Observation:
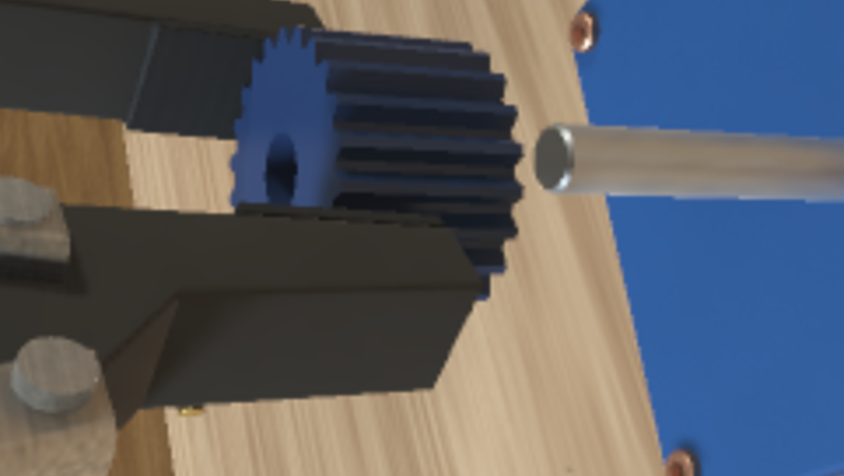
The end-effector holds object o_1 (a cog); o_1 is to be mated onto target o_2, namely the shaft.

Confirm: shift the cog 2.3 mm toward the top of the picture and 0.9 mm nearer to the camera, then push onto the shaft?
Yes. It's already straight, so go ahead.
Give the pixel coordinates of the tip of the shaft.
(550, 158)
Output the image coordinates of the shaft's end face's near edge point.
(567, 158)
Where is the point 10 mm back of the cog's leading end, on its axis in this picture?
(350, 175)
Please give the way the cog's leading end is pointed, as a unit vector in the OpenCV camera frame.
[0.90, 0.03, 0.44]
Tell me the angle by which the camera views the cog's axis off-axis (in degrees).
61
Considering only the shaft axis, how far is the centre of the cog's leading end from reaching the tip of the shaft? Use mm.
10.1 mm
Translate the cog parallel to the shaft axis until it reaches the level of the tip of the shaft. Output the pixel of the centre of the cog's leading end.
(543, 182)
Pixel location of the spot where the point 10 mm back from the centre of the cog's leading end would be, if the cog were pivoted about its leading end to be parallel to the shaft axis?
(350, 176)
